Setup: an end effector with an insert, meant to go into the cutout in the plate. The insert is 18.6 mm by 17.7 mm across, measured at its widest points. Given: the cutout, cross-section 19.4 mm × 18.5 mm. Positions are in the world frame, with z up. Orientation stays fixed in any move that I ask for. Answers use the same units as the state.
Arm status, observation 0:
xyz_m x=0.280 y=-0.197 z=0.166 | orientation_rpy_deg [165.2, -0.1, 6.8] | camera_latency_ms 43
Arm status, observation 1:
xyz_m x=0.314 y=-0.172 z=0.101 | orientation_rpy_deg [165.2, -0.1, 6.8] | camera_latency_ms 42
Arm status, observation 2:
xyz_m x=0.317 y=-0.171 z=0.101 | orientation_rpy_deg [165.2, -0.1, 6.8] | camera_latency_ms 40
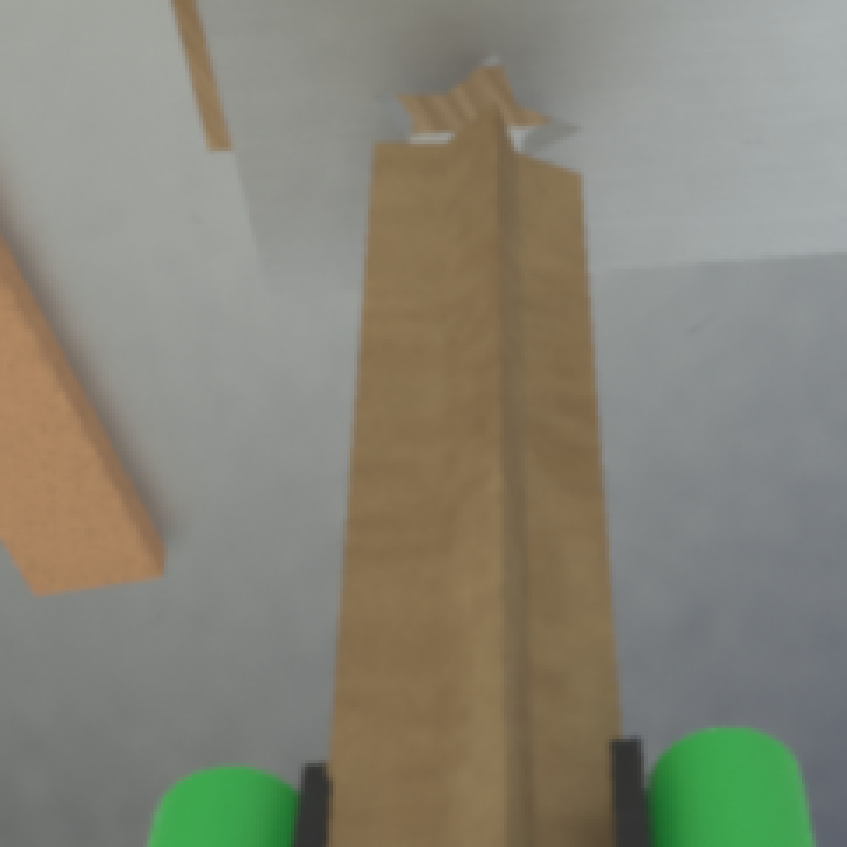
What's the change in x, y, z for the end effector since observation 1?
x=0.003 y=0.001 z=0.000
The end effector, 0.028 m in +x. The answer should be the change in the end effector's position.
x=0.028 y=0.000 z=0.000
